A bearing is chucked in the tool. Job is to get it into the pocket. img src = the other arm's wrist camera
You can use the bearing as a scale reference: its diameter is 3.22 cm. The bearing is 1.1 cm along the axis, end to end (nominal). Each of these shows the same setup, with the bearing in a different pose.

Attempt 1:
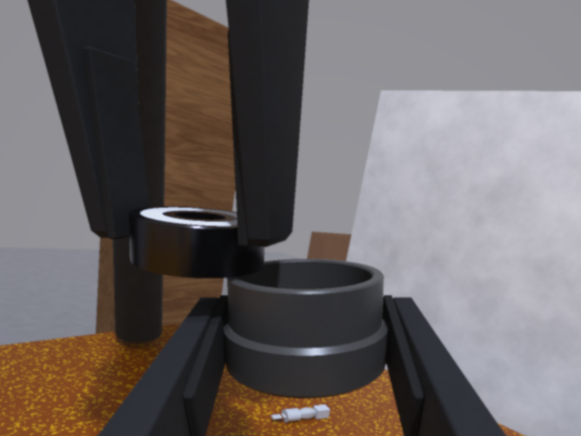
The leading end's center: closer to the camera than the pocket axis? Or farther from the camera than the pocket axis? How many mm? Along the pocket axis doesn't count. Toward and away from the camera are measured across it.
Farther, 6.8 mm
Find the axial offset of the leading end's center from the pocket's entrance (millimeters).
2.3 mm

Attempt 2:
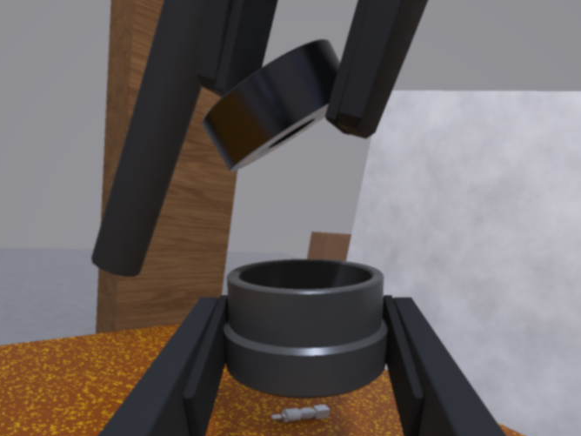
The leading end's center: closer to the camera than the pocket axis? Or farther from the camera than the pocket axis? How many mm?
0.0 mm
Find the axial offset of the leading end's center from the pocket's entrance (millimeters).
31.6 mm

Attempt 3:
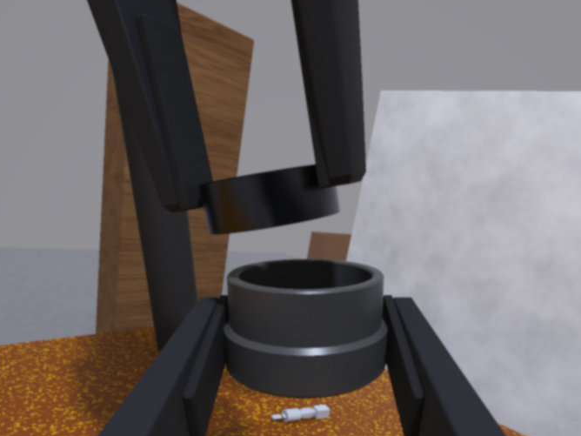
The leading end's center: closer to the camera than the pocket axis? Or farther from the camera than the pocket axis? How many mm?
Farther, 3.4 mm
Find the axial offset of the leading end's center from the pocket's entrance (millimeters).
11.9 mm

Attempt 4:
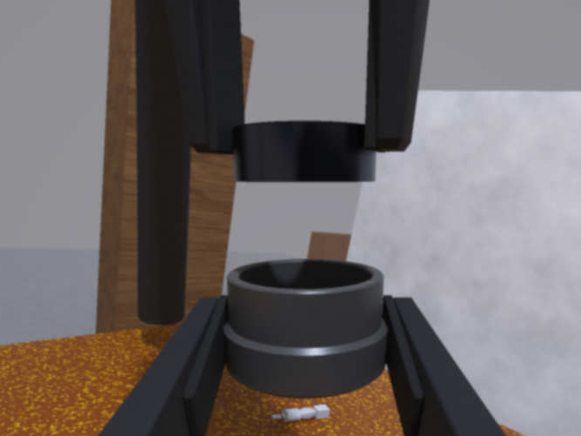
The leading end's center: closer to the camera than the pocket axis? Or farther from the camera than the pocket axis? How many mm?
0.0 mm
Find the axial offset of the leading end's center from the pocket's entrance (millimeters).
21.4 mm

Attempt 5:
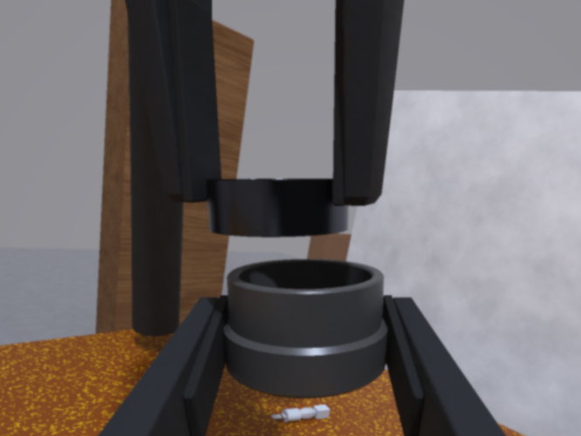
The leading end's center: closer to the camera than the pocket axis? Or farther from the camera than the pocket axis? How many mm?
Closer, 1.3 mm
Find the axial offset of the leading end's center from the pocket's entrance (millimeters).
10.8 mm

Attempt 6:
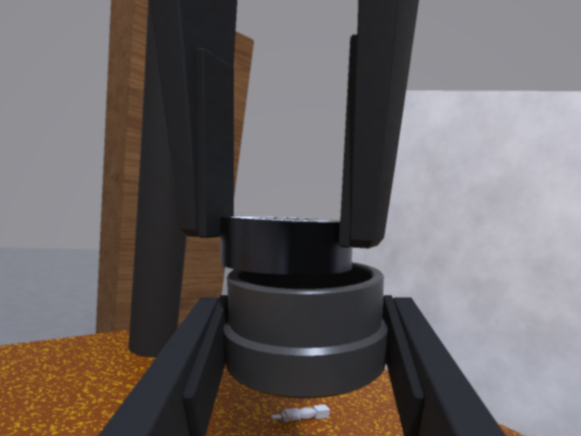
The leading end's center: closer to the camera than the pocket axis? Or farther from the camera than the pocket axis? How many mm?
Farther, 1.9 mm
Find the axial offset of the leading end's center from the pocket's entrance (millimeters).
1.5 mm

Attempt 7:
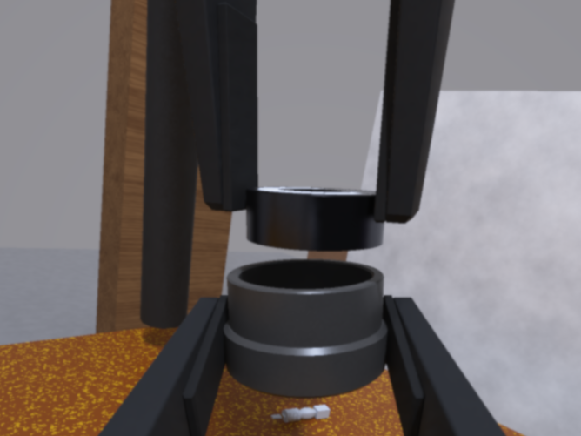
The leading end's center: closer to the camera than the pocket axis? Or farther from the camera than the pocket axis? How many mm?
Closer, 0.7 mm
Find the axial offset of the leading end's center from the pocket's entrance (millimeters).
8.2 mm

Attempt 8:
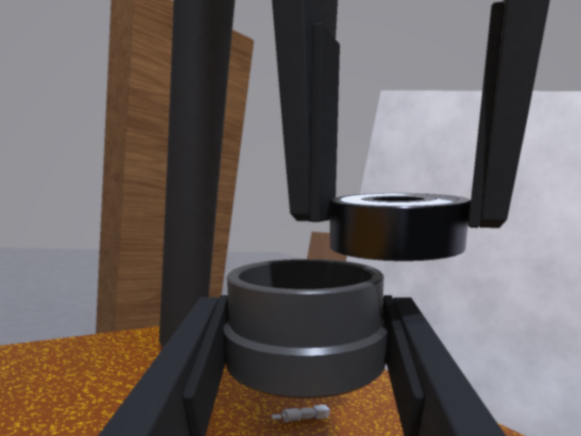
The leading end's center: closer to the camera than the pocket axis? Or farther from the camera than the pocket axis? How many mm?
Farther, 3.0 mm
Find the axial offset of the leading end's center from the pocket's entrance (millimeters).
6.3 mm
